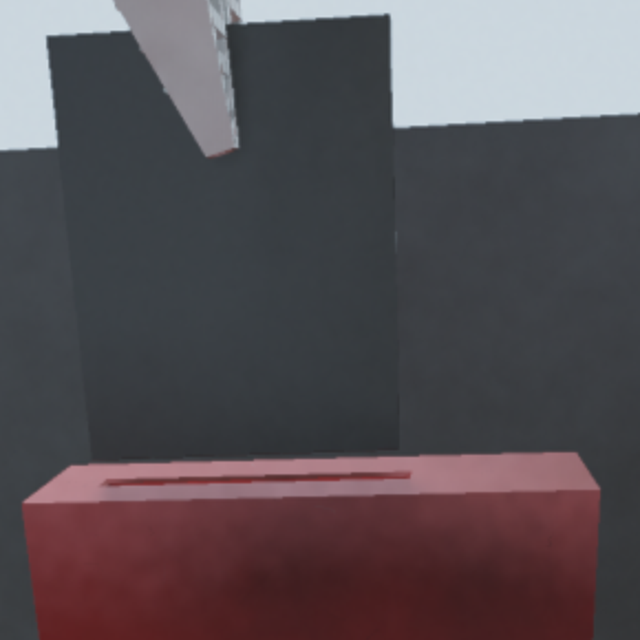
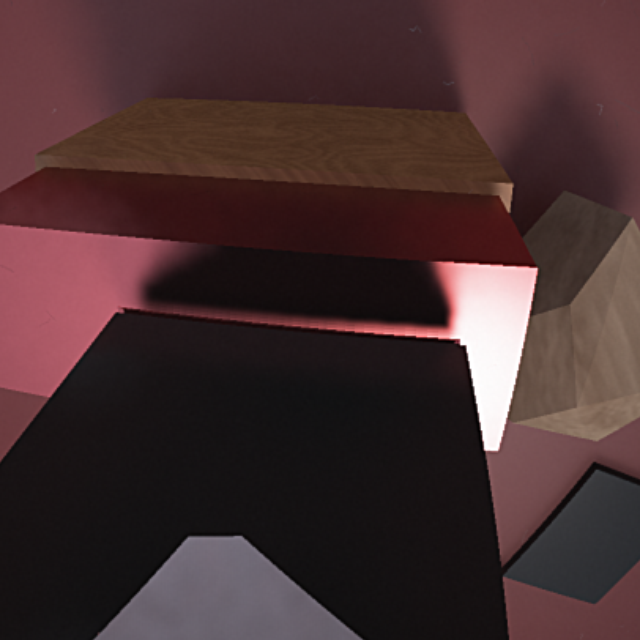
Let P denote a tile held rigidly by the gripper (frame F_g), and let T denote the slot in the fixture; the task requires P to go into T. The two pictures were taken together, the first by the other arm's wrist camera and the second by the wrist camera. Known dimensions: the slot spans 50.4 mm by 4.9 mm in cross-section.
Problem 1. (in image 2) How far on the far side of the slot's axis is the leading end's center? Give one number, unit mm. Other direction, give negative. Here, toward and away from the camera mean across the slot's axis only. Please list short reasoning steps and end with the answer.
Image 2: leading end at (286, 344), slot at (283, 343)
Image 1: leading end at (245, 453), slot at (255, 478)
Let g be the gap along the axis, d the offset away from image 2's camera, and s the offset to the right in image 2
s ≈ 0.4 mm
In image 2 it looks 0.0 mm out along the axis: 0.5 g + 0.86 d = 0.0
In image 1 it looks 4.2 mm out along the axis: 0.98 g + 0.18 d + 0.06 s = 4.2
Solving: g = 4.8 mm, d = -2.8 mm
Answer: -2.8
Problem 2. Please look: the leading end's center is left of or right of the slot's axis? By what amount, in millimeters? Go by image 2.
0.4 mm right
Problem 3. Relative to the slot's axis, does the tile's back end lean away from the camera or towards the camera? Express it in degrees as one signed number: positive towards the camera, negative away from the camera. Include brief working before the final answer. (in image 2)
If it were straight, the tile would be seen about 30° from end-on
It's seen about 31° from end-on
Its back end leans 31 - 30 = 1° away from the camera, so its leading end points towards the camera
Answer: -1
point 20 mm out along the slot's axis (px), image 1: (247, 353)
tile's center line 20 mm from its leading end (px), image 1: (237, 324)
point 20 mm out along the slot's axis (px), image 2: (260, 421)
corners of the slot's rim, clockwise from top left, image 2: (121, 310), (455, 342), (450, 371), (123, 338)
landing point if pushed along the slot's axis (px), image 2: (290, 328)
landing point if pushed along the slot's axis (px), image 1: (247, 482)
